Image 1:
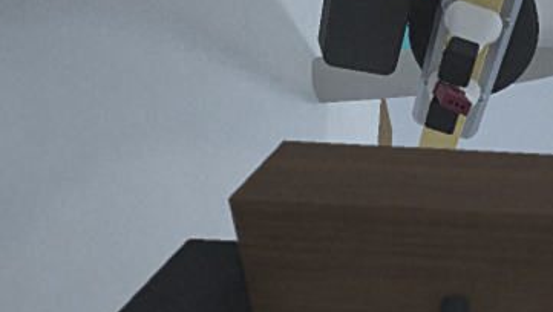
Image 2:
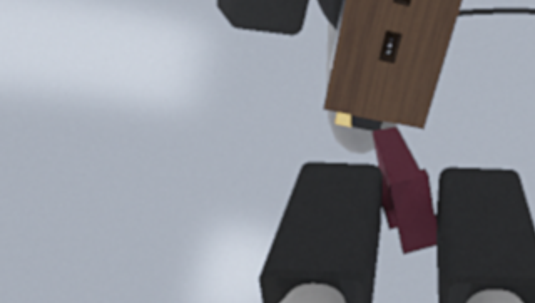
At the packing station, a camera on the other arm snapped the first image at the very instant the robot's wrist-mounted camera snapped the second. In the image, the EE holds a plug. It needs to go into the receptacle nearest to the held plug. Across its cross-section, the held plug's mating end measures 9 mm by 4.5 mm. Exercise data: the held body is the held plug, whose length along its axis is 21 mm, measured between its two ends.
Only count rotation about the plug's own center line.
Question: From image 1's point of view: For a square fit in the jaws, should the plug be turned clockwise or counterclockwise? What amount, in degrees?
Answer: counterclockwise, 11°

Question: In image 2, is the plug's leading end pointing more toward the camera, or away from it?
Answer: away

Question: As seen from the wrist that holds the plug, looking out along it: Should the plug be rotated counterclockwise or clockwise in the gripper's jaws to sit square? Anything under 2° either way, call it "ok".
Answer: clockwise

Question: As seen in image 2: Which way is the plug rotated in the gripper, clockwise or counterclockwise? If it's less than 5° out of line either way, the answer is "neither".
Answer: counterclockwise
